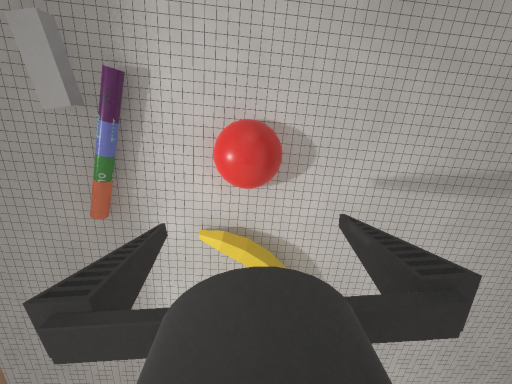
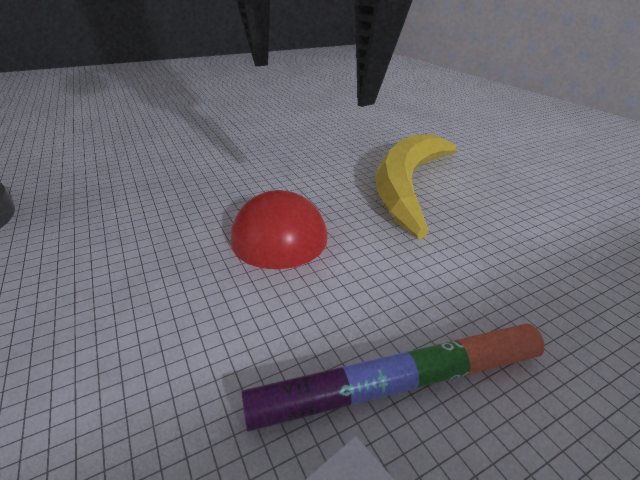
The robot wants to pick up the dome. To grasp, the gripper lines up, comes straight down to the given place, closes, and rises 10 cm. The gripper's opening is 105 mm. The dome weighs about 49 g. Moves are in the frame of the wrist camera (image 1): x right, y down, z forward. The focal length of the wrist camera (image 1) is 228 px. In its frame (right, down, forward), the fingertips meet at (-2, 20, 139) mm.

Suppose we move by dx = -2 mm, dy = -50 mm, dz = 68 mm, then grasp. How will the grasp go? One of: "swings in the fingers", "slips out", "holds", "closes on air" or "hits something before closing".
slips out

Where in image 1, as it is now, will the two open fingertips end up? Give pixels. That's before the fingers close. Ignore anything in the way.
(193, 161) and (309, 155)

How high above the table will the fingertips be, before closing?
21 mm
